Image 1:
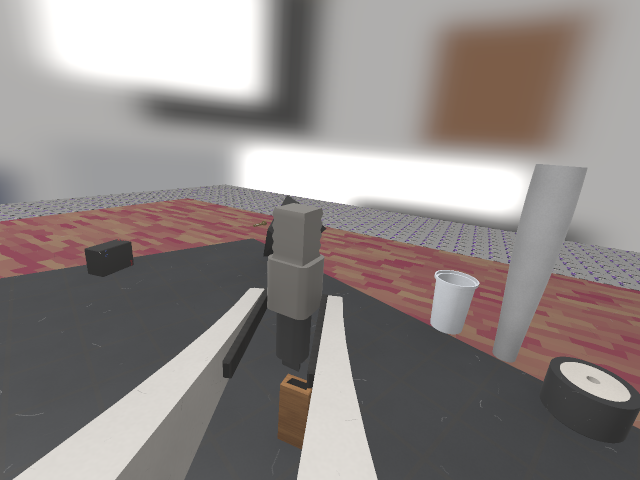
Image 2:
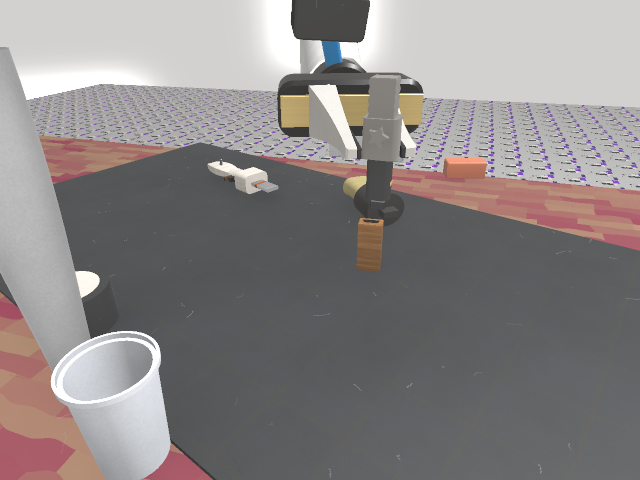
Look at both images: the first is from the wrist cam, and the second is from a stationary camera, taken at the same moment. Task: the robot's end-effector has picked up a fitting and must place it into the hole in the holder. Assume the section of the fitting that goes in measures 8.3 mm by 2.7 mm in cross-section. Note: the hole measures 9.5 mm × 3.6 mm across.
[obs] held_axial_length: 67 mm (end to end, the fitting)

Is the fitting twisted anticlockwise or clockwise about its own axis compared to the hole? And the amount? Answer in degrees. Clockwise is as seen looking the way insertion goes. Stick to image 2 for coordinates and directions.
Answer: Clockwise, 7°
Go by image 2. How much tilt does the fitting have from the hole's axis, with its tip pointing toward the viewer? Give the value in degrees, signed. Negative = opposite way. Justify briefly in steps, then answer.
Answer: If it were straight, the fitting would be seen about 66° from end-on
It's seen about 67° from end-on
Its tail end leans 67 - 66 = 1° away from the viewer, so its tip points toward the viewer
Final answer: +1
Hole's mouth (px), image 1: (298, 383)
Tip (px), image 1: (292, 366)
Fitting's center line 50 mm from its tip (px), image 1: (296, 252)
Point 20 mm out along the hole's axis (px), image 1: (300, 342)
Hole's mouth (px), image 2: (370, 221)
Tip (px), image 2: (377, 208)
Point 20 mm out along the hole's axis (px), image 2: (372, 186)
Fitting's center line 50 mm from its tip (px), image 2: (383, 112)
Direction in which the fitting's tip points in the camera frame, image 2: [0.01, 0.89, 0.46]
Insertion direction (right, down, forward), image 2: [0.02, 0.88, 0.48]
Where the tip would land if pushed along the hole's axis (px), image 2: (376, 221)
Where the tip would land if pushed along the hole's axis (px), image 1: (291, 381)
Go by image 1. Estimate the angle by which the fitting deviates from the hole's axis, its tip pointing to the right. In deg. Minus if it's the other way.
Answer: +1
